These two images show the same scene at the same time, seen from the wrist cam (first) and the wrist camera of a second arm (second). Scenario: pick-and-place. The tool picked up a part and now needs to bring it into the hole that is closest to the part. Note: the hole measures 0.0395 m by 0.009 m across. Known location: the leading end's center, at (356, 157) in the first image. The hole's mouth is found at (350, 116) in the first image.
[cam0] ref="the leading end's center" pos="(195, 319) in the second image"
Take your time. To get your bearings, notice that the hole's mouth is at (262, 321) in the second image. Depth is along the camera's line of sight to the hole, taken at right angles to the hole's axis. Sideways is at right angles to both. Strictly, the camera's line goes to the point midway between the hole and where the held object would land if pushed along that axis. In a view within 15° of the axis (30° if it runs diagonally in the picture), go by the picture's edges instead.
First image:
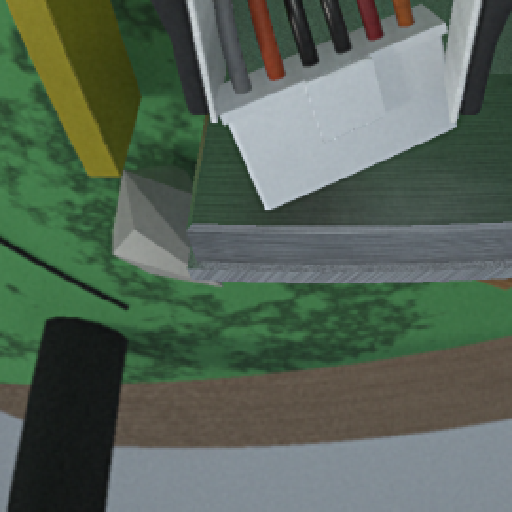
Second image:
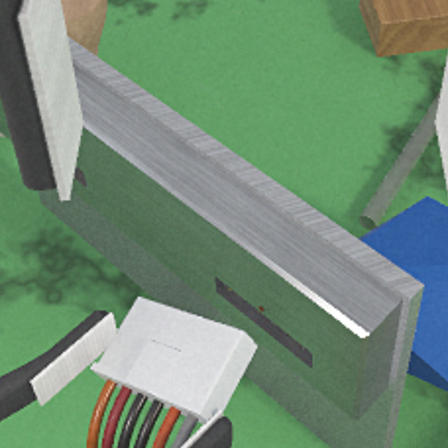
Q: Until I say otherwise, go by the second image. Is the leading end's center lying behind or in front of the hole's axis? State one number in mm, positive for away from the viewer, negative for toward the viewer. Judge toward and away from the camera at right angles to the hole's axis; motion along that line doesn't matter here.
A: -28.7
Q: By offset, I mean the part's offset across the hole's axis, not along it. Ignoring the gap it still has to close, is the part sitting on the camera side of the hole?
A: Yes
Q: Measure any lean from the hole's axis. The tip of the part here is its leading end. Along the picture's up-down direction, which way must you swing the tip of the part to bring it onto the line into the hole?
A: Downward
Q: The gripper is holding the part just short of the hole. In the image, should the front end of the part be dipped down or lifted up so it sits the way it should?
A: down
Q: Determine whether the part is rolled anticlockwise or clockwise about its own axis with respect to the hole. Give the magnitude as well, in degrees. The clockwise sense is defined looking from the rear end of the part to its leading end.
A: anticlockwise, 22 deg
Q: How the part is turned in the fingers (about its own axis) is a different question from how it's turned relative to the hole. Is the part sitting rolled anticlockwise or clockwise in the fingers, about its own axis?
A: anticlockwise
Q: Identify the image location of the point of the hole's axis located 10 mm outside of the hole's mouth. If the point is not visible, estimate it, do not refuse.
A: (239, 343)
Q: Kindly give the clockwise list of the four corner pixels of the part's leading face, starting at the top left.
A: (137, 295), (243, 330), (259, 346), (153, 310)
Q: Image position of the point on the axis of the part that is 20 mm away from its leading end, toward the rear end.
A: (157, 387)
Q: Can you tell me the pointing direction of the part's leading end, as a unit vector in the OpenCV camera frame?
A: [0.46, -0.78, 0.42]
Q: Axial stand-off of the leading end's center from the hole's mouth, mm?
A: 25.0 mm
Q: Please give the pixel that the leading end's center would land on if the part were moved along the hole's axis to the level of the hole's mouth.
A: (260, 261)
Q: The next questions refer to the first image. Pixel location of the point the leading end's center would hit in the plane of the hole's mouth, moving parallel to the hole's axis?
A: (353, 225)
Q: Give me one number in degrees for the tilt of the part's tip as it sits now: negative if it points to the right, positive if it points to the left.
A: -14°
